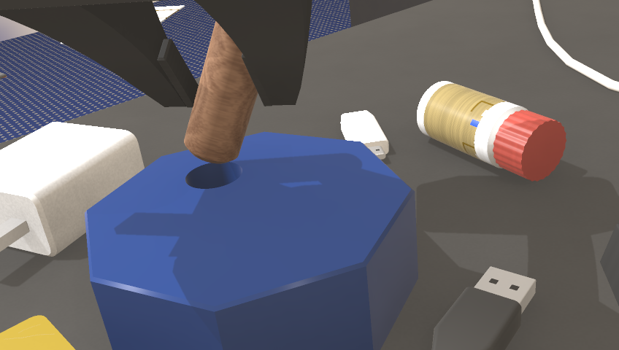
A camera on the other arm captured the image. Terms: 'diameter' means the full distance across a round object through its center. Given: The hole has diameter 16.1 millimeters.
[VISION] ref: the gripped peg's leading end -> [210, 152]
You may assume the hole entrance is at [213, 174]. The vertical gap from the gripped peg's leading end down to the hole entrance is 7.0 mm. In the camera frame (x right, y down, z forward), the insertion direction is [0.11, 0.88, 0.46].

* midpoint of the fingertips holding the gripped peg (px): [231, 97]
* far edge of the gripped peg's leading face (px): [208, 141]
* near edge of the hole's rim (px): [216, 187]
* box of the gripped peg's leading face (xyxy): [188, 140, 231, 163]
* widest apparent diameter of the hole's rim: 58 px
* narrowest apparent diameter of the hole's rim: 25 px
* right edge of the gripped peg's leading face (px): [231, 155]
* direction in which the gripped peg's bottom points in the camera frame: [-0.31, 0.84, 0.45]
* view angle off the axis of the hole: 64°
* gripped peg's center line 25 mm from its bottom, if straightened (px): [193, 65]
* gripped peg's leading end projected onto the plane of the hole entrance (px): [214, 174]
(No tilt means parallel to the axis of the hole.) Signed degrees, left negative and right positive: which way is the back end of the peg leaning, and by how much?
+24°
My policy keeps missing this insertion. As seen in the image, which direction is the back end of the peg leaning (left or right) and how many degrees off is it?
Right, 24 degrees
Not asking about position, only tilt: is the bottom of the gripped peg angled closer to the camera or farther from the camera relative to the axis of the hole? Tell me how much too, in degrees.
farther, 6°
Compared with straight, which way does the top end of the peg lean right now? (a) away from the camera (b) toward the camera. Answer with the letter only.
b
